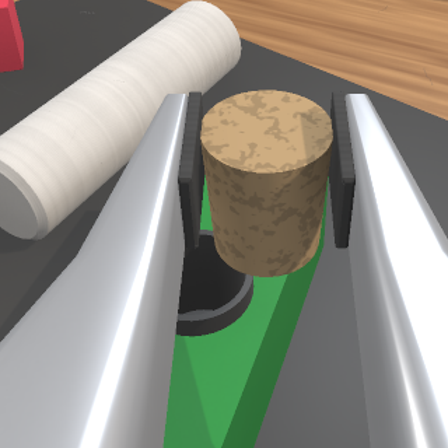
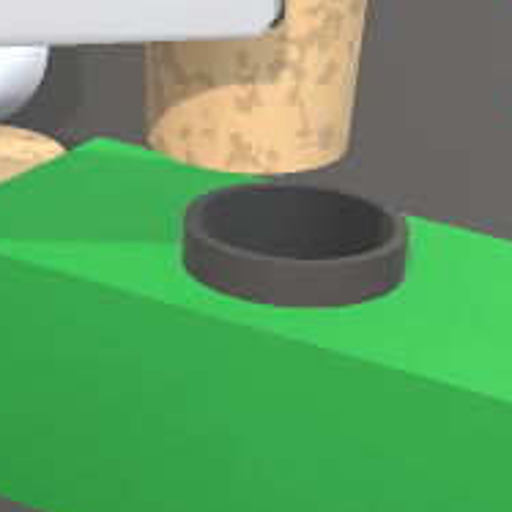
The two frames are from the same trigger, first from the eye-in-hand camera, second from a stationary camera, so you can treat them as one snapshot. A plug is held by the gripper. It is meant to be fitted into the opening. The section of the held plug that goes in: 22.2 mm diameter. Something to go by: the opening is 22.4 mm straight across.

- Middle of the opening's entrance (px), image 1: (194,272)
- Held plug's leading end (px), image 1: (266,236)
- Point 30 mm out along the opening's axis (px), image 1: (184,166)
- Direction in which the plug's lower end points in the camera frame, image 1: [0.00, 0.79, 0.62]
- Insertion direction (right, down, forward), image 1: [0.00, 0.79, 0.62]
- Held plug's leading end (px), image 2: (246,138)
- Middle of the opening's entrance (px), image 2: (296,221)
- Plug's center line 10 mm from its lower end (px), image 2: (252,44)
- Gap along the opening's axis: 14.5 mm
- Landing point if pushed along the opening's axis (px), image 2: (238,268)
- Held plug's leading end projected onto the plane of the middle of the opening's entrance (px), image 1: (266,284)
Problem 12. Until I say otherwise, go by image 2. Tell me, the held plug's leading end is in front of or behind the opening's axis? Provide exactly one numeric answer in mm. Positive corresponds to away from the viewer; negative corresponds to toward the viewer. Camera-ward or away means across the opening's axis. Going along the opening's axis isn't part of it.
-14.8
